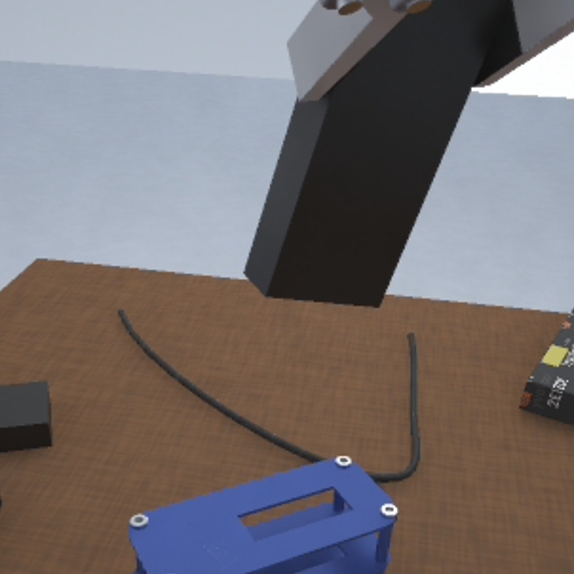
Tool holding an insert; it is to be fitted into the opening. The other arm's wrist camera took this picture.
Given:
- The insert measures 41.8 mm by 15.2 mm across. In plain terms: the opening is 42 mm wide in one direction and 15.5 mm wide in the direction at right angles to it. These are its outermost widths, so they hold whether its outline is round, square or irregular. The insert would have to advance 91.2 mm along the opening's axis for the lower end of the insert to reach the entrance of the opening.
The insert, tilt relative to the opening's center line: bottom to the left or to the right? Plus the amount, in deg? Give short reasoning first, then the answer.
Bottom at (313, 291)
50 mm back along its center line: (374, 121)
If it were straight, that would be at (326, 115)
The difference has a component of 49.4 px to the right
At about 3.77 px/mm, that's 49.4 / 3.77 = 13.1 mm
Its top leans asin(13.1 / 50) = 15° that way, so its bottom points to the left
Answer: left, 15°
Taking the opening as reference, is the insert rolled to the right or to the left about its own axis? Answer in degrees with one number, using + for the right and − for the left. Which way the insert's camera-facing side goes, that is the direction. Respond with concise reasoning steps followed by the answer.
Across its bottom, its midline runs from (254, 285) to (366, 296)
Matched to the opening, that would run from (254, 285) to (366, 296)
So it's rolled about 0°
Answer: 0
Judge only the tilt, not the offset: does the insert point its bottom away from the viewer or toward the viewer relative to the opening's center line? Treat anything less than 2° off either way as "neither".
toward
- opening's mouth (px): (296, 512)
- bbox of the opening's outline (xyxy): [237, 486, 353, 541]
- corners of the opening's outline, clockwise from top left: (237, 515), (333, 486), (353, 509), (255, 541)
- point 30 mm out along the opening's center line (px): (300, 449)
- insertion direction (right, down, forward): [-0.03, 0.80, 0.60]
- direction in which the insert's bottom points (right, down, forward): [-0.29, 0.80, 0.52]
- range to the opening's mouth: 28.0 cm
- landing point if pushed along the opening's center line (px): (296, 514)
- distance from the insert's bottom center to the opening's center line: 1.3 mm
